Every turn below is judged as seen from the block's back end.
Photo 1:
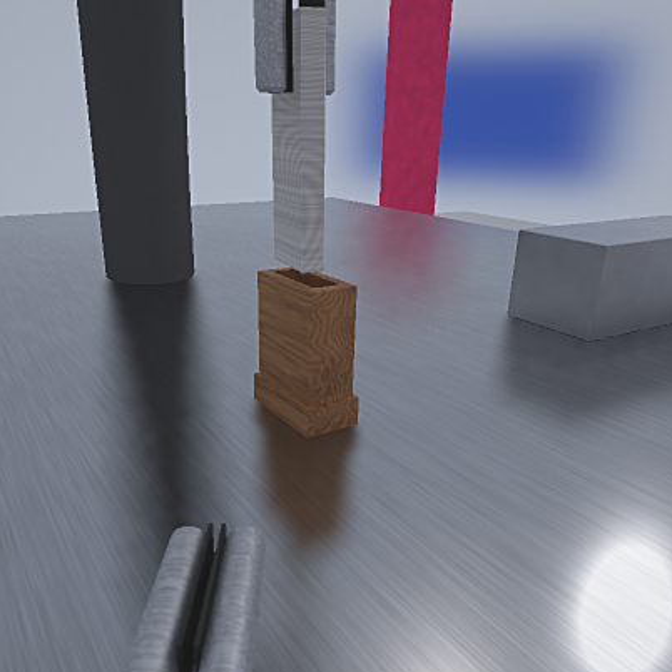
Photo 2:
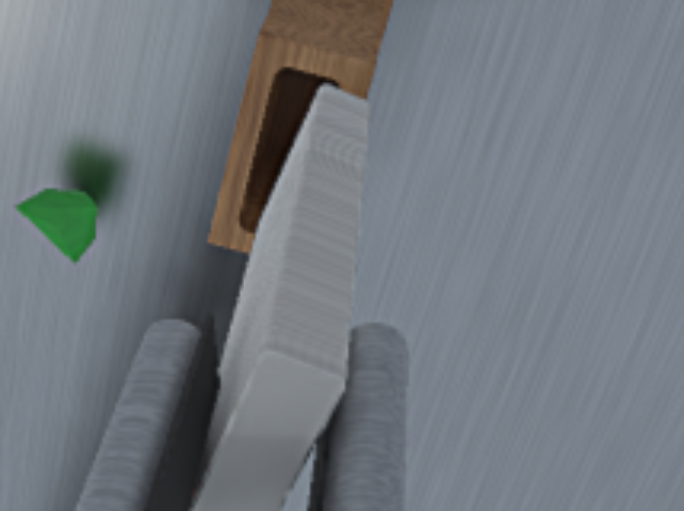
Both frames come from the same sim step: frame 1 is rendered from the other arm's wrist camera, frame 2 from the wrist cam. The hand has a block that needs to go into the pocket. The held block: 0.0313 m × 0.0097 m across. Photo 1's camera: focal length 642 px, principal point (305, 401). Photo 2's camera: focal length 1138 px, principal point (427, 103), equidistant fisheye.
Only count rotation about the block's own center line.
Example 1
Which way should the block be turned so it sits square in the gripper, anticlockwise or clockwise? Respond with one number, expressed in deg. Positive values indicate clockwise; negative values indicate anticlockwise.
-25
